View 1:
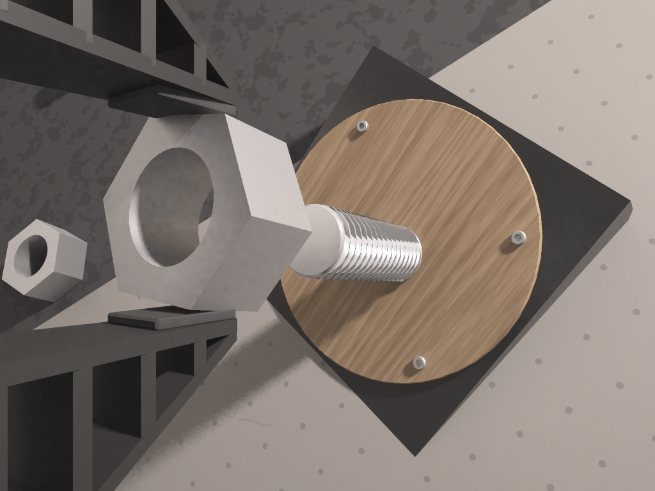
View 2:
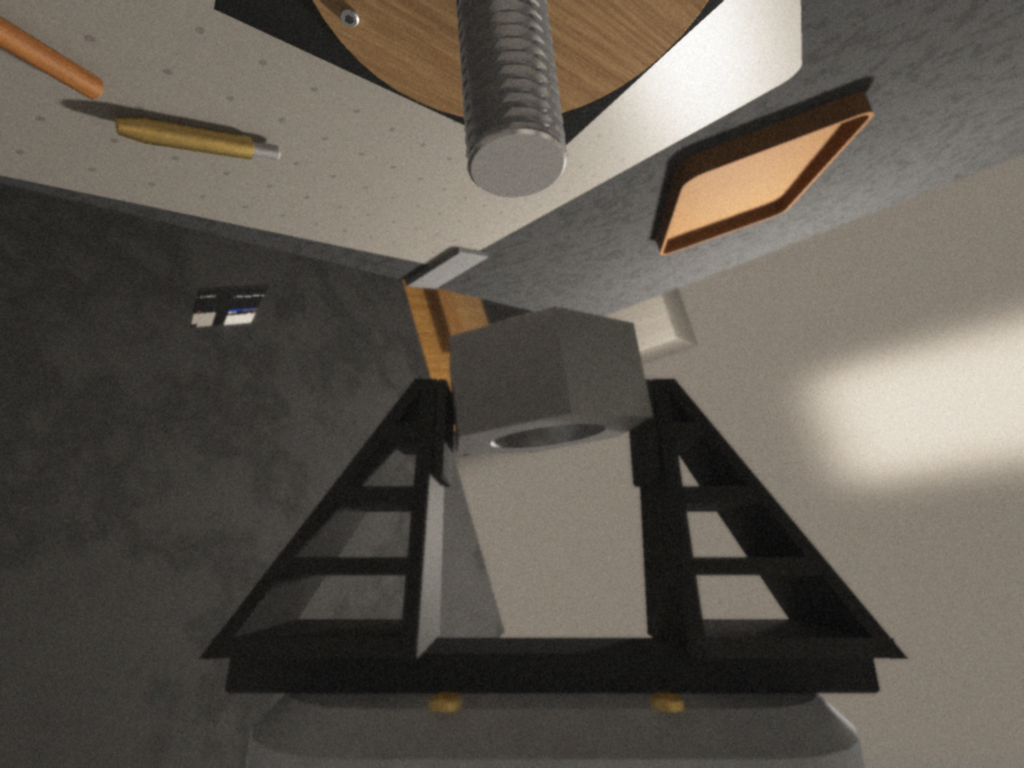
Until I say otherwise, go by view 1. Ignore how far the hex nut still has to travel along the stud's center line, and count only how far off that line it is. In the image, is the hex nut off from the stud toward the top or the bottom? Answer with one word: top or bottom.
top

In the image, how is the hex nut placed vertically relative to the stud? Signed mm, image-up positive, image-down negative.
+1.5 mm

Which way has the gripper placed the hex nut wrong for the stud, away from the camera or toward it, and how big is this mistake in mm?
Toward the camera, 6.6 mm.

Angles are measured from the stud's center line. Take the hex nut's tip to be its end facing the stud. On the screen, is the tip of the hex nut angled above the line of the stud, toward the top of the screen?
No
